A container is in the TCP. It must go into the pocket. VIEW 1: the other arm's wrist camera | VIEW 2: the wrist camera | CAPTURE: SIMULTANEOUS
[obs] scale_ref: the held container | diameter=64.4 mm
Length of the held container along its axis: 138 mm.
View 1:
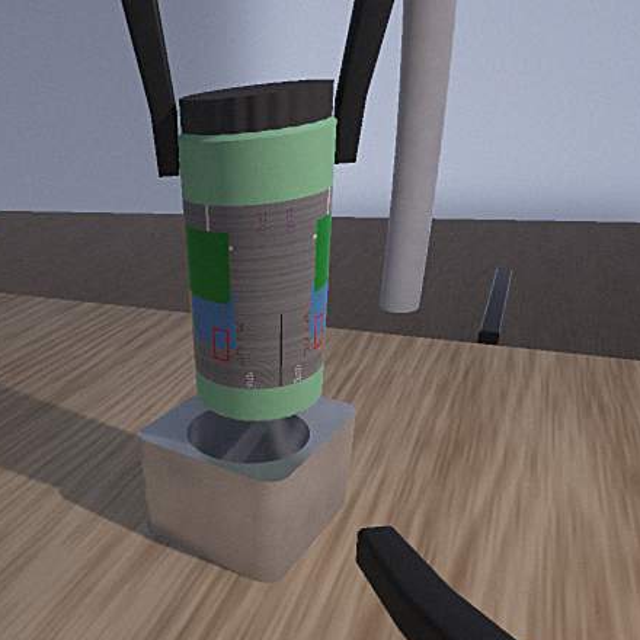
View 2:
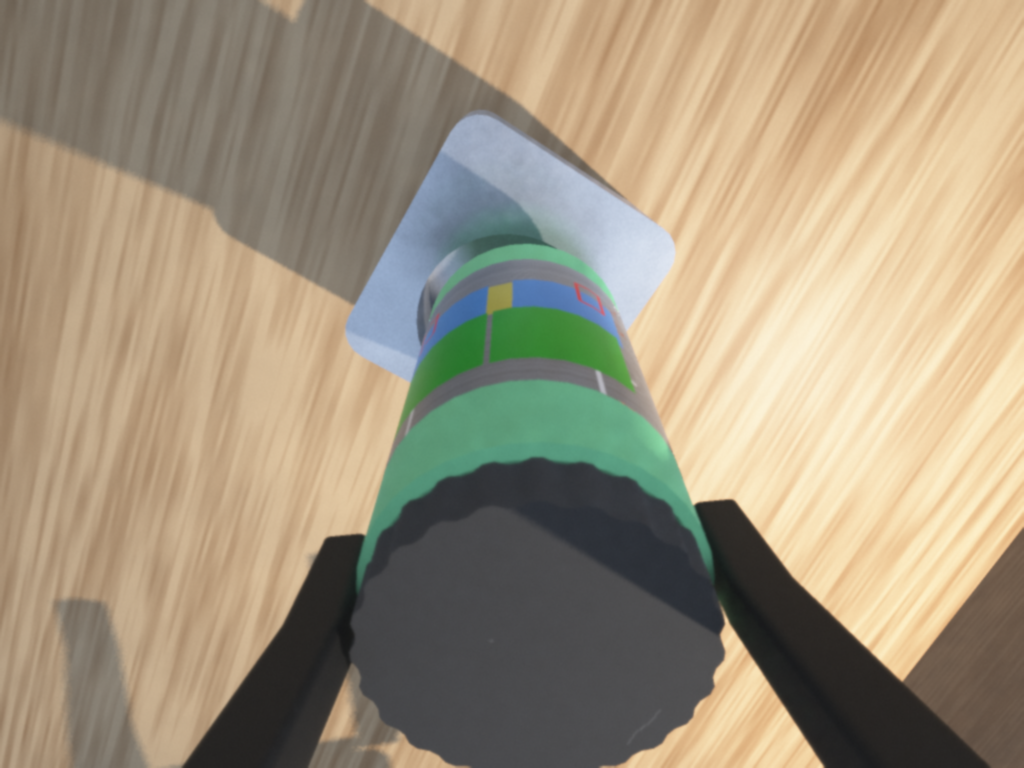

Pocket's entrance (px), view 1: [247, 430]
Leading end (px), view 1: [258, 391]
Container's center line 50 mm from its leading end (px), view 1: [257, 300]
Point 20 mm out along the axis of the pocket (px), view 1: [247, 397]
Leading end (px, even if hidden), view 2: [524, 336]
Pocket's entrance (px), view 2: [506, 324]
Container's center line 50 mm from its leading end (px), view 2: [527, 405]
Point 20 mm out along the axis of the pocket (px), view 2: [508, 341]
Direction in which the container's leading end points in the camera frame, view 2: [0.00, -0.44, 0.90]
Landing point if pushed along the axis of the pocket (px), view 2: [521, 316]
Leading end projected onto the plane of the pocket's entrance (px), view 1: [257, 428]
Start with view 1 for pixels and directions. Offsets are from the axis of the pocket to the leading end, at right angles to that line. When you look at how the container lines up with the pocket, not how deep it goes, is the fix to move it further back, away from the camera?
No
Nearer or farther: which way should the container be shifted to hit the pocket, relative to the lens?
Nearer
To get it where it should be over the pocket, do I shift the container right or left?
left
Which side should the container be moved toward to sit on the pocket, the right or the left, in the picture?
left
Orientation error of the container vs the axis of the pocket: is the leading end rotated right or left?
Right
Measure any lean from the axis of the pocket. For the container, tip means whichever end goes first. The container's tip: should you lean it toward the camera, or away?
toward
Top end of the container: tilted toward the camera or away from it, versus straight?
Toward
